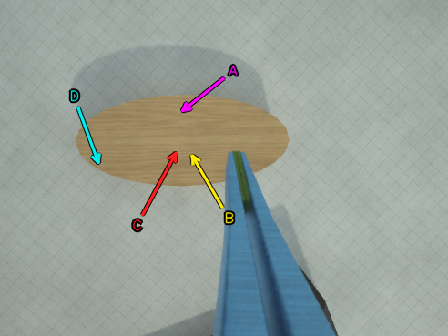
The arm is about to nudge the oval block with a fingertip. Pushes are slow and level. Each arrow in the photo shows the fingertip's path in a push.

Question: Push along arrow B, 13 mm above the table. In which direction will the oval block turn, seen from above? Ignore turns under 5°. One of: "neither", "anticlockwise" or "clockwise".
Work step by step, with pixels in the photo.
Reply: The push goes from (222, 206) to (192, 155).
In the photo, it goes mostly up.
The center of mass is at (183, 139).
The push's line passes through the center of mass.
Pushing up, through the center of mass, slides it with almost no turn.
Answer: neither
